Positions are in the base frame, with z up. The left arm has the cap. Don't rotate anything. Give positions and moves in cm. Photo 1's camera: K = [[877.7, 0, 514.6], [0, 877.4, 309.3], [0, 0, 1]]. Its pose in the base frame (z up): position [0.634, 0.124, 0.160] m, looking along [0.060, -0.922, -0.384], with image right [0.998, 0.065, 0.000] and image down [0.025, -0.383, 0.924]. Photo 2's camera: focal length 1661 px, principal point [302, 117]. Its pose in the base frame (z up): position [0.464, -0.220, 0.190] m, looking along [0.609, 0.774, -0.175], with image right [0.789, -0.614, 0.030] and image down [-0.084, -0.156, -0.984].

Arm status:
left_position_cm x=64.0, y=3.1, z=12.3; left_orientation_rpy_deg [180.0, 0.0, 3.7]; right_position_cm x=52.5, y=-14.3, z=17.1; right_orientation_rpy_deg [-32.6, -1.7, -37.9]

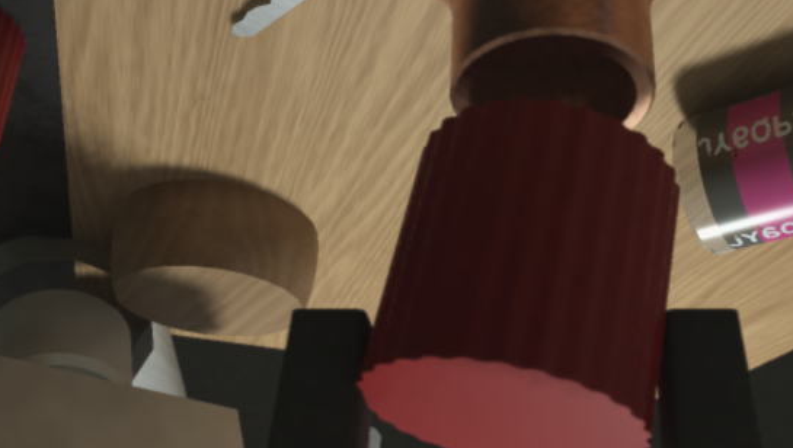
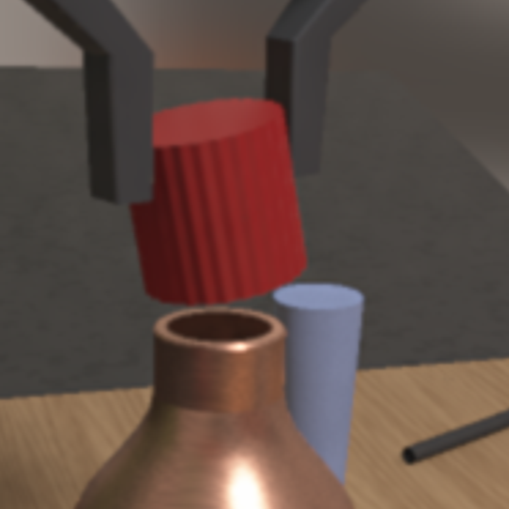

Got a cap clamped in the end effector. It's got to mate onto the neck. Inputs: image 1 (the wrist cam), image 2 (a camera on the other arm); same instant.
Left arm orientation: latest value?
[180.0, 0.0, 3.7]
